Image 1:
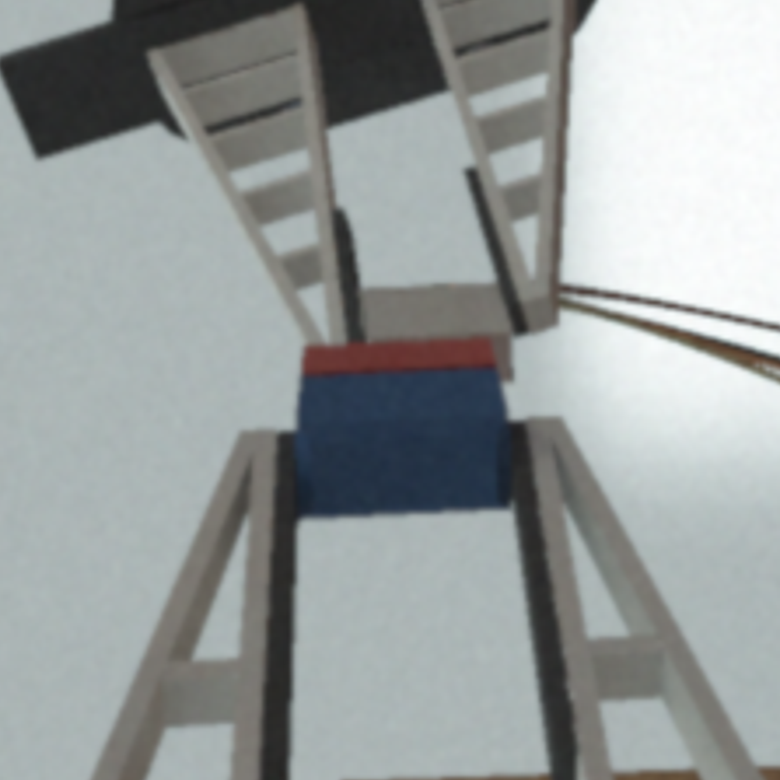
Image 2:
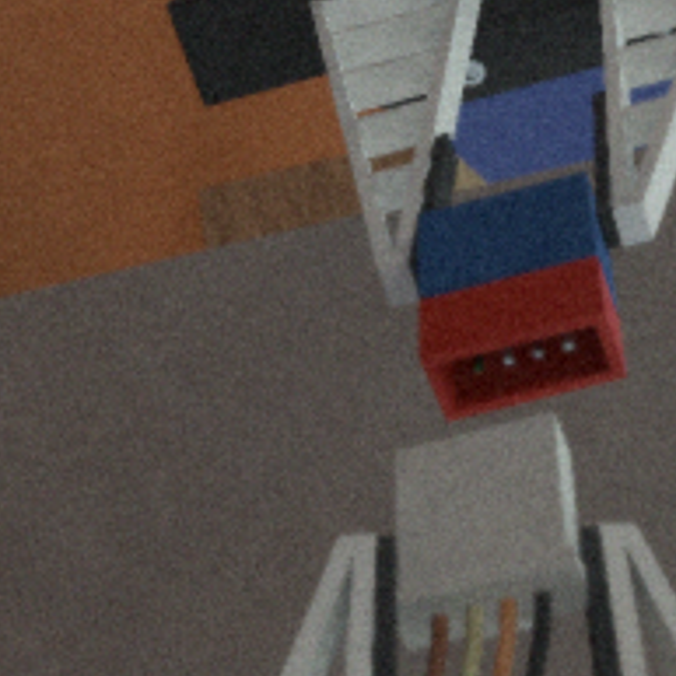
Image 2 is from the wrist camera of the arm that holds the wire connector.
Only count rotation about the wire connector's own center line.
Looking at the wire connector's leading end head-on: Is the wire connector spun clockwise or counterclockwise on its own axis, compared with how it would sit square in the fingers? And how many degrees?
Clockwise, 16°
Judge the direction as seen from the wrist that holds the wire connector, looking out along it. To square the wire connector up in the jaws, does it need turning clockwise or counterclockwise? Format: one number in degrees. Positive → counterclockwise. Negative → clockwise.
-16
